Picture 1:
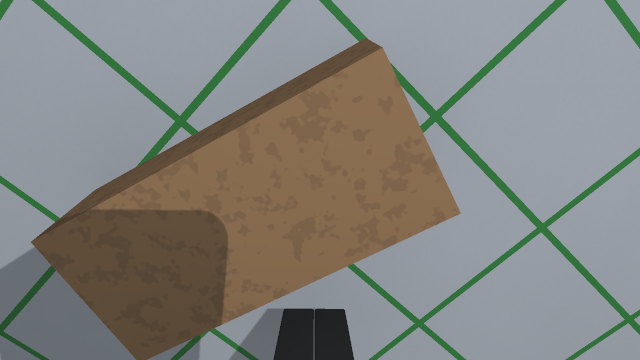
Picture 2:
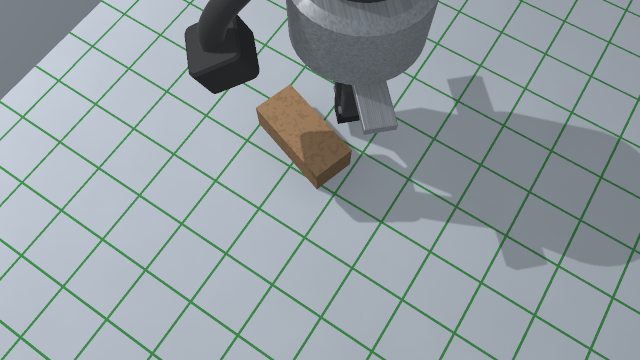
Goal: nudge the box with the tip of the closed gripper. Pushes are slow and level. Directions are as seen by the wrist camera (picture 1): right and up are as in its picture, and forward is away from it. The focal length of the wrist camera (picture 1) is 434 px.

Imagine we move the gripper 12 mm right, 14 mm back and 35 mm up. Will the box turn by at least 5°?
Yes.

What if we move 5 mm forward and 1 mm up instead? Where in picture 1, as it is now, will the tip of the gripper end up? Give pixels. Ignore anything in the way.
(314, 331)
